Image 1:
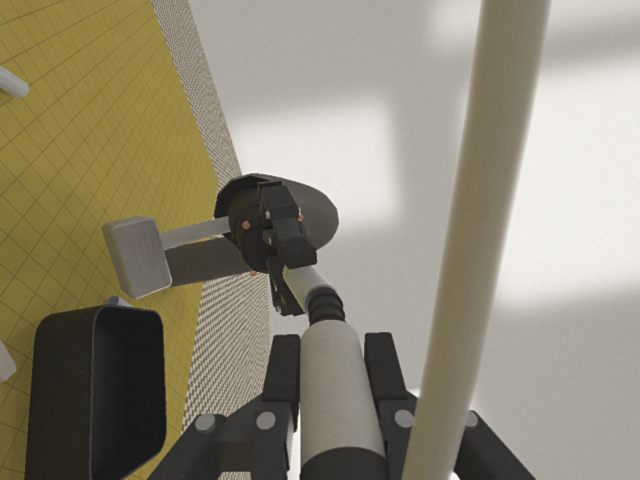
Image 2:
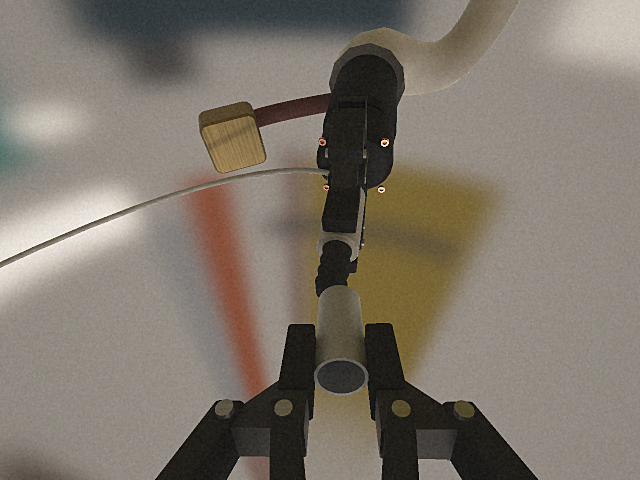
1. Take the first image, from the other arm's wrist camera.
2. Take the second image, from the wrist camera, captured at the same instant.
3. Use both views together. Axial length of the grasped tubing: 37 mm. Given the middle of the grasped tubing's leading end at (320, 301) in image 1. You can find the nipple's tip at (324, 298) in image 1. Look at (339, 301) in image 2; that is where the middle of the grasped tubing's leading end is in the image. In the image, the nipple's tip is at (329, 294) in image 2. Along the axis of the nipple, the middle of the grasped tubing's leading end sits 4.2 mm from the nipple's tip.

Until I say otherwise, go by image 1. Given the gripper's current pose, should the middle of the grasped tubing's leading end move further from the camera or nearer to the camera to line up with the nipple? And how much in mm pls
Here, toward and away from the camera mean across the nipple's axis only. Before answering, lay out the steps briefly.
Image 1: leading end at (320, 301), nipple at (324, 298)
Image 2: leading end at (339, 301), nipple at (329, 294)
Let g be the gap along the axis, d the offset away from image 1's camera, and s the offset to the right in image 1
s ≈ -1.8 mm
In image 1 it looks -1.4 mm out along the axis: 0.59 g - 0.81 d - 0.01 s = -1.4
In image 2 it looks 2.0 mm out along the axis: 0.82 g - 0.07 d + 0.57 s = 2.0
Solving: g = 4.1 mm, d = 4.7 mm
Final answer: nearer, 4.7 mm
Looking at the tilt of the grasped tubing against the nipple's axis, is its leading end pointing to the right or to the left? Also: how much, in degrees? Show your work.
Leading end at (320, 301)
30 mm back along its center line: (301, 276)
If it were straight, that would be at (317, 266)
The difference has a component of 16.9 px to the left
At about 1.92 px/mm, that's 16.9 / 1.92 = 8.8 mm
Its tail end leans asin(8.8 / 30) = 17° that way, so its leading end points to the right
Final answer: right, 17 degrees
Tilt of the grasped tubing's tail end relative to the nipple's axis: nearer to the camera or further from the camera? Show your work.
Leading end at (320, 301)
30 mm back along its center line: (301, 276)
If it were straight, that would be at (317, 266)
The difference has a component of 6.5 px further from the camera
At about 1.64 px/mm, that's 6.5 / 1.64 = 4.0 mm
Its tail end leans asin(4.0 / 30) = 8° that way, so its leading end points nearer to the camera
Final answer: further
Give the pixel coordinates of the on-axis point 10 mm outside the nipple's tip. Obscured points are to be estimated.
(323, 284)
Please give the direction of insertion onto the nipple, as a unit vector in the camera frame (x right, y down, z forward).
[0.05, 0.44, -0.90]
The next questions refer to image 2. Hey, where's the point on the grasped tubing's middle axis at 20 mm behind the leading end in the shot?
(340, 337)
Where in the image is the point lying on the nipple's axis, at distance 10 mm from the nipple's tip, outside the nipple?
(325, 314)
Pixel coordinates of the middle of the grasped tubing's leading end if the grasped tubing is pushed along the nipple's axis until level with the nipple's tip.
(340, 293)
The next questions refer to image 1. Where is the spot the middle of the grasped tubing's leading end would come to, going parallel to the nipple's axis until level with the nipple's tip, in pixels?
(321, 307)
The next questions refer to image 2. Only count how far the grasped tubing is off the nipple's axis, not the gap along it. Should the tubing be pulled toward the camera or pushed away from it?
pushed
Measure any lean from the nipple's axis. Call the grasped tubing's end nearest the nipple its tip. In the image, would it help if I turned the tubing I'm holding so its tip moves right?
Yes
